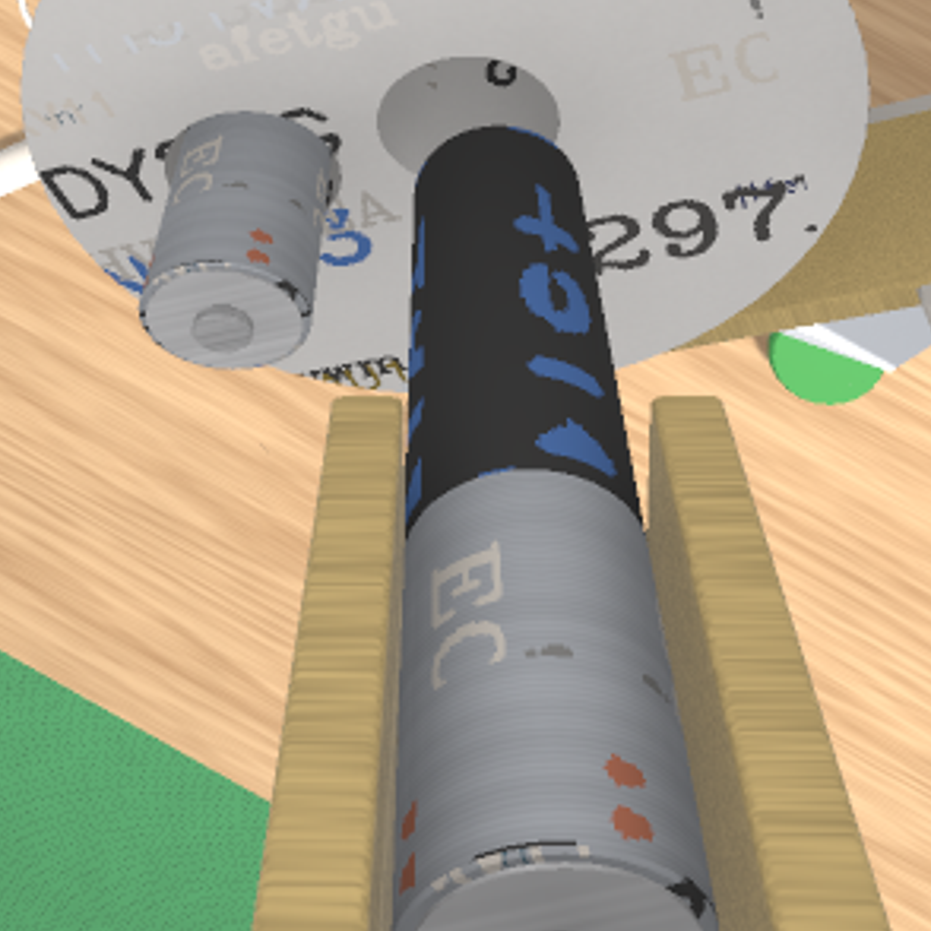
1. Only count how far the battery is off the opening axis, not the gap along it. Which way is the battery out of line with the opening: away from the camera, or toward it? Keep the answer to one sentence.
It is out of line away from the camera.
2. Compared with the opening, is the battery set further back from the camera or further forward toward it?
Further back
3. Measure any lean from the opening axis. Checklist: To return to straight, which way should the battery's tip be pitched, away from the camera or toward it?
The tip should be pitched 12° toward the camera.
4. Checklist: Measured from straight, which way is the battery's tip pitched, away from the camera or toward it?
The tip is pitched 12° away from the camera.
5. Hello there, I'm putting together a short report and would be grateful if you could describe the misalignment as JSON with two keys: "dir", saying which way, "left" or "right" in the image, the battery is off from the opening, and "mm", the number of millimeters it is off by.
{"dir": "right", "mm": 2}
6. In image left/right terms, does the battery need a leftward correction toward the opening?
Yes
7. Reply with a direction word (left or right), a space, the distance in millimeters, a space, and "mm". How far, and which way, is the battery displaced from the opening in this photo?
right 2 mm
